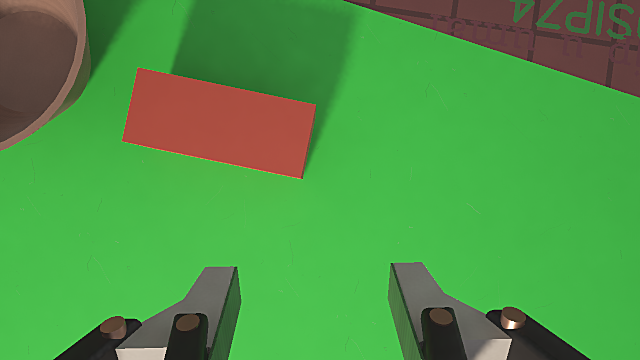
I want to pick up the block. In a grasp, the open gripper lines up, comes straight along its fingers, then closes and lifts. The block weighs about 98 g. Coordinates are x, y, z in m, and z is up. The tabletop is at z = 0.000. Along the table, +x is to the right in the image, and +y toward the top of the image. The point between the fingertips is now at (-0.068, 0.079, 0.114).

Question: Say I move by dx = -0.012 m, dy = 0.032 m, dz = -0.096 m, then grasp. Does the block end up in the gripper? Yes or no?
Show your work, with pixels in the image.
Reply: Open fingertips: (253, 175) and (329, 173)
Their height above the table: 0.018 m
Way in: a finger hits the block at (250, 168).
Answer: No

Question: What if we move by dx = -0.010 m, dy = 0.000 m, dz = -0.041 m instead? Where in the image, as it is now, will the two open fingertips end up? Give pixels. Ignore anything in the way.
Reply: (233, 255) and (339, 253)

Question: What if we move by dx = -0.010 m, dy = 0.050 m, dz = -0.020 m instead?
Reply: (220, 113) and (345, 111)
